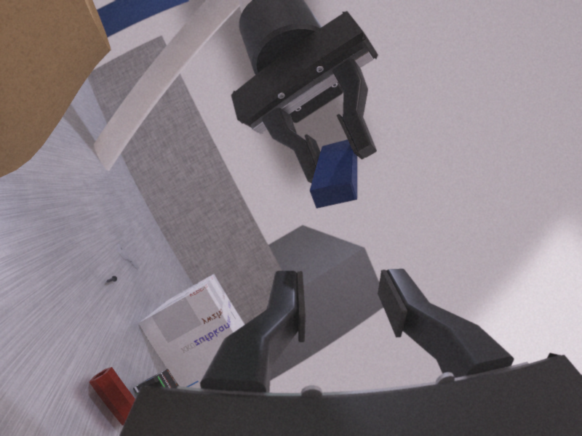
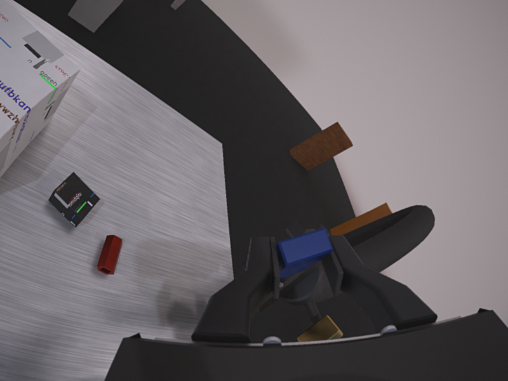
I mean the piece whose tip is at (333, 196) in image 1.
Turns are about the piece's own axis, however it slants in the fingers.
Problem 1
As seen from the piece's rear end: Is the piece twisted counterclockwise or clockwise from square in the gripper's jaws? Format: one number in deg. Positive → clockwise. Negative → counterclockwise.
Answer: -16.3

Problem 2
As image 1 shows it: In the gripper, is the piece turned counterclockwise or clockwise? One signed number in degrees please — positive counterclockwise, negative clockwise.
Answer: -16.3
